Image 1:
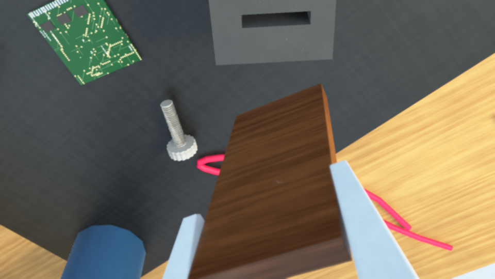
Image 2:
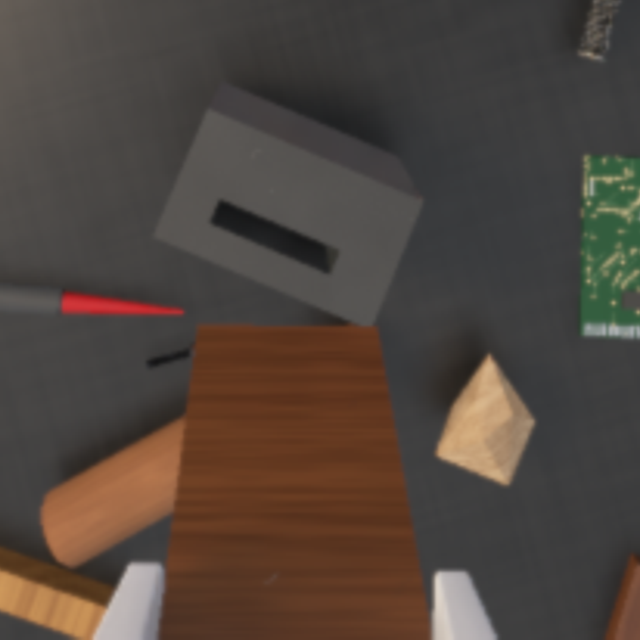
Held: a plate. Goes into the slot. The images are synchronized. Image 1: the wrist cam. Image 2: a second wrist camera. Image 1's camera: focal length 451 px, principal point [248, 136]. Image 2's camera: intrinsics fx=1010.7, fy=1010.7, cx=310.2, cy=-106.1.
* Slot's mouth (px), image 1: [276, 19]
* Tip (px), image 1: [280, 106]
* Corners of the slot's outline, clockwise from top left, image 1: [241, 14], [310, 11], [310, 24], [242, 28]
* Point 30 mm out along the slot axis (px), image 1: [279, 43]
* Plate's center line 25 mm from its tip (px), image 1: [278, 133]
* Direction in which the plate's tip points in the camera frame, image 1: [0.10, -0.44, 0.89]
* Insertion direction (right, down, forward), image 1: [0.00, -0.60, 0.80]
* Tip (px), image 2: [287, 340]
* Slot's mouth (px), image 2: [274, 236]
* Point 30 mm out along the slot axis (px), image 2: [273, 268]
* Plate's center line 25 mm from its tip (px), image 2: [289, 419]
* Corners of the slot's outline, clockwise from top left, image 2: [219, 198], [340, 250], [330, 275], [208, 223]
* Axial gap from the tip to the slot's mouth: 83 mm
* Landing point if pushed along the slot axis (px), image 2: [286, 232]
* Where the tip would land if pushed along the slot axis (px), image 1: [271, 24]
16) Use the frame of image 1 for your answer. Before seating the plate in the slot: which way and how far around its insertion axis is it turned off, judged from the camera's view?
counterclockwise 21.9°
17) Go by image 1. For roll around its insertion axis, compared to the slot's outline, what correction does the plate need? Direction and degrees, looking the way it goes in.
Clockwise 21.9°
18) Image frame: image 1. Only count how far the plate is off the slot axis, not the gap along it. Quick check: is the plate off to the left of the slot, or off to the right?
It's off to the left.
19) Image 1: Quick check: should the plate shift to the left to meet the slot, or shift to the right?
It should shift to the right.
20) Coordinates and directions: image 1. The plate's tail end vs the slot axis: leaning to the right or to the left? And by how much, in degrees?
4.2° left
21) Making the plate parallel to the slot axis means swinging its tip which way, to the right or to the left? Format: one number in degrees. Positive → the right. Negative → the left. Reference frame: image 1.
-4.2
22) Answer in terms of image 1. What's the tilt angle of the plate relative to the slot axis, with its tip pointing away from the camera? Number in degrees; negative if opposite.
11.5
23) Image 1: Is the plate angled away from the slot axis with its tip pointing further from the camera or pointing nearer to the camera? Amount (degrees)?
11.5° further
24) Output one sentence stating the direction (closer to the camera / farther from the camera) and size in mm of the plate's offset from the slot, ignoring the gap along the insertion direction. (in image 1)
The plate is 2 mm farther from the camera.
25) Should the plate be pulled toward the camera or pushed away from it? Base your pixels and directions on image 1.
pulled
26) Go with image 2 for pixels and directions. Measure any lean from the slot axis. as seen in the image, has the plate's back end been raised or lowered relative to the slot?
it's been lowered.
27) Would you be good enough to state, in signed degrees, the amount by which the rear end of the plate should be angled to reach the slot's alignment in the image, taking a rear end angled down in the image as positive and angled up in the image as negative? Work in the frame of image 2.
-12.2°
